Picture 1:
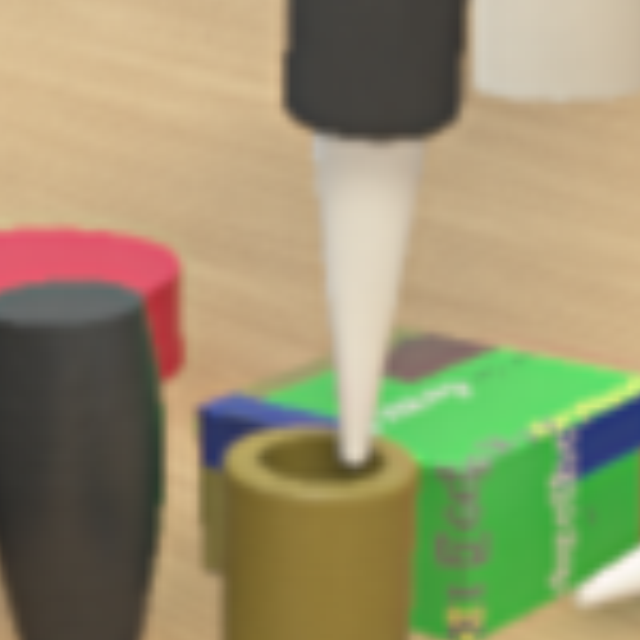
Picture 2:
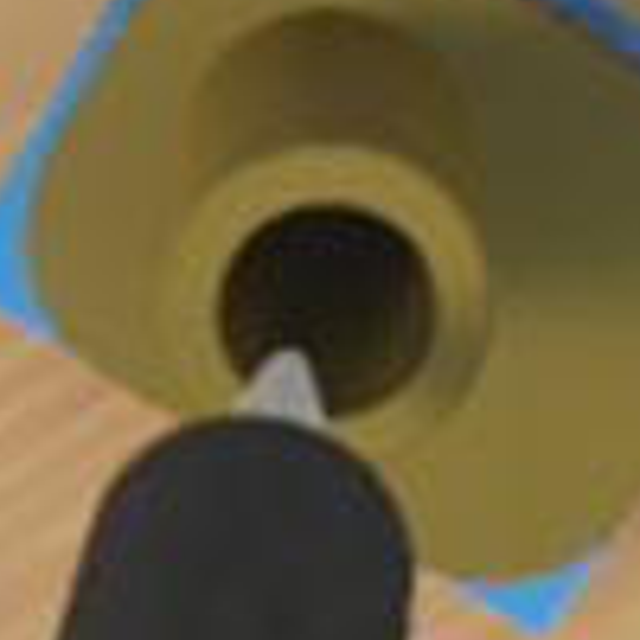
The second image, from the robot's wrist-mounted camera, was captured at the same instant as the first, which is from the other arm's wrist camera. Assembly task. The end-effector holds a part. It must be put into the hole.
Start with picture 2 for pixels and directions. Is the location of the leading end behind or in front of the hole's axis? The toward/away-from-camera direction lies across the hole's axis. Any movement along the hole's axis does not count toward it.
Behind
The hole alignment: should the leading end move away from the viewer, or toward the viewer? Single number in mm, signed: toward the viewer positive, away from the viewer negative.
3
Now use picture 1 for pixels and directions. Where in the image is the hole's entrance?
(322, 459)
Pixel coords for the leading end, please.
(354, 457)
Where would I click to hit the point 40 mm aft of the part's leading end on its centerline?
(374, 45)
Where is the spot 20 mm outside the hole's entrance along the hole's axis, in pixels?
(330, 258)
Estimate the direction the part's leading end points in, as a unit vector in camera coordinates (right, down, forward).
[-0.03, 0.91, 0.40]
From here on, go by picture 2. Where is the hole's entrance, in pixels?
(326, 312)
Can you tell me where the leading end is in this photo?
(288, 369)
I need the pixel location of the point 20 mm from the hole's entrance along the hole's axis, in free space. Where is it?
(327, 421)
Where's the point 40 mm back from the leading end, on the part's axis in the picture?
(240, 615)
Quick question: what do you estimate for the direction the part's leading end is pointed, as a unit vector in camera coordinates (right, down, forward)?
[0.10, -0.46, 0.88]
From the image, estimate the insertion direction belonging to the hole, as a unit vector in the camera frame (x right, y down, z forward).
[0.05, -0.46, 0.88]
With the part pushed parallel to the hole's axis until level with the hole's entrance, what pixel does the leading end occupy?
(288, 364)
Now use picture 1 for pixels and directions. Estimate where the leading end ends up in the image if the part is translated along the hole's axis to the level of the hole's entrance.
(353, 468)
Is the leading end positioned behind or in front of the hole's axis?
In front
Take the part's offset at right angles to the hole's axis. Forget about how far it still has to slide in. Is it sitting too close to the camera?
Yes
